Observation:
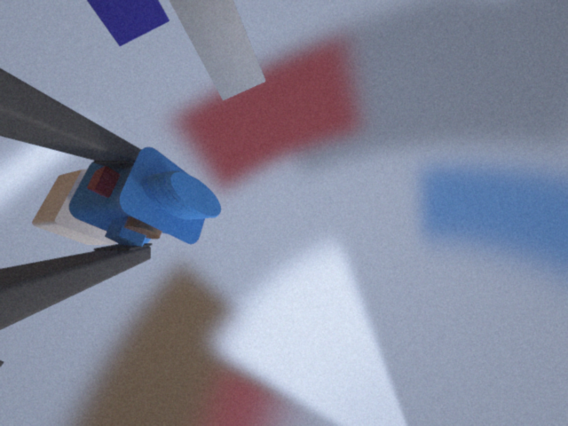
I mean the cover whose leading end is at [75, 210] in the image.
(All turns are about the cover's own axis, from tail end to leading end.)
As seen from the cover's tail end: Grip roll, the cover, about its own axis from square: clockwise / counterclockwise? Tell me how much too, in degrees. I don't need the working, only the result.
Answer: clockwise, 26°
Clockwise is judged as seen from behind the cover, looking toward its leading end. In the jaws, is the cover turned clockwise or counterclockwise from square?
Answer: clockwise
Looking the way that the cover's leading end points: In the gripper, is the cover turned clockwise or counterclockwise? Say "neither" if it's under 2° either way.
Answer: clockwise
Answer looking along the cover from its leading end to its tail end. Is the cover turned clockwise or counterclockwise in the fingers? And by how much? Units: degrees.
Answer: counterclockwise, 26°
